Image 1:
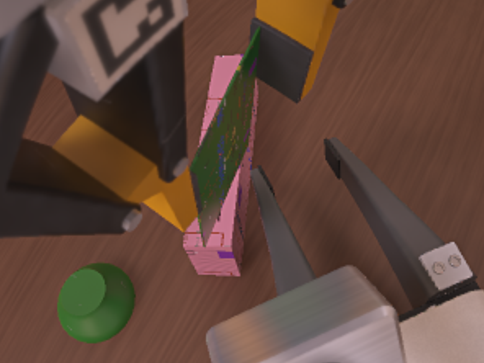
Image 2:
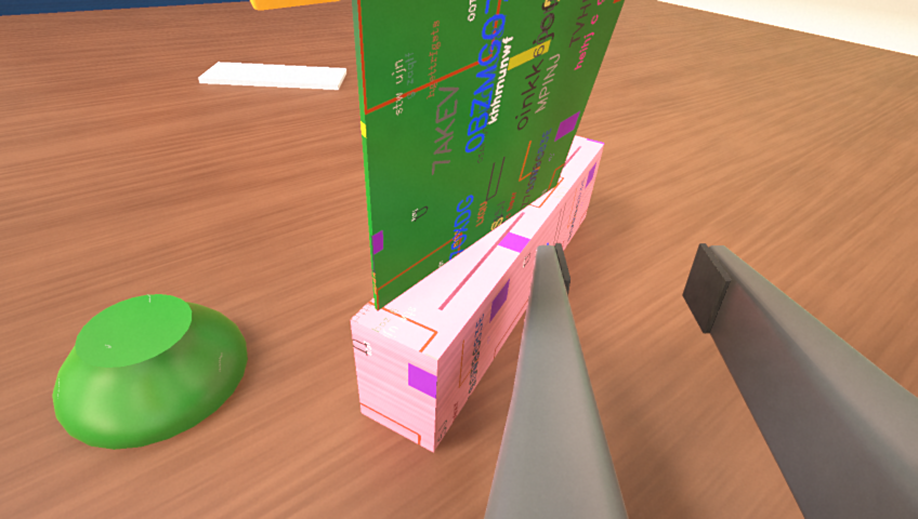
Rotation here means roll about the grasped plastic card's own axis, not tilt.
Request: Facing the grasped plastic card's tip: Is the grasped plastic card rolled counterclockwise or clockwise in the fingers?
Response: Clockwise
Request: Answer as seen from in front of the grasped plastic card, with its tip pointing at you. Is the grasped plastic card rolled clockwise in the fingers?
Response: Yes
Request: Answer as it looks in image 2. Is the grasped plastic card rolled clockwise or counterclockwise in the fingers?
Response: Counterclockwise
